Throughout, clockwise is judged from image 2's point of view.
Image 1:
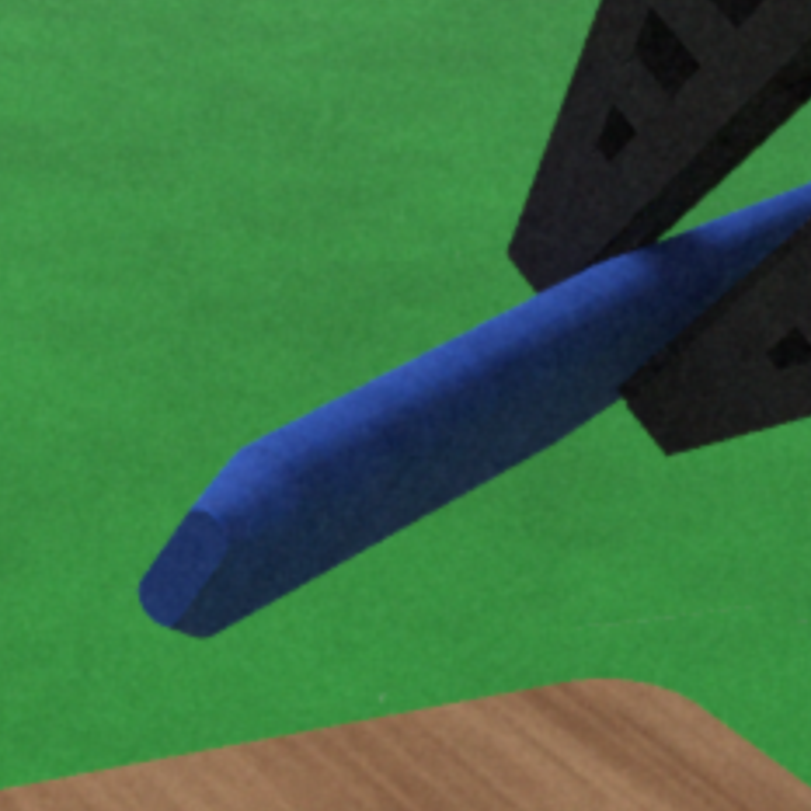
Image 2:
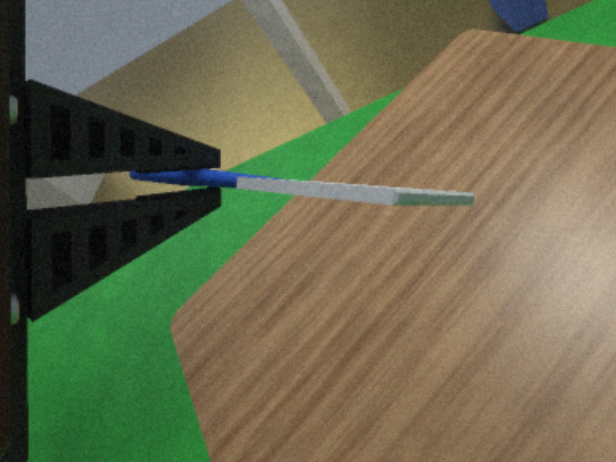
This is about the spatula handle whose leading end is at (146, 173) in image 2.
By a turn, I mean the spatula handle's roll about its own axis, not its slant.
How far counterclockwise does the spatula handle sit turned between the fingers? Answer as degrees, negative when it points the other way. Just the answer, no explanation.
-8
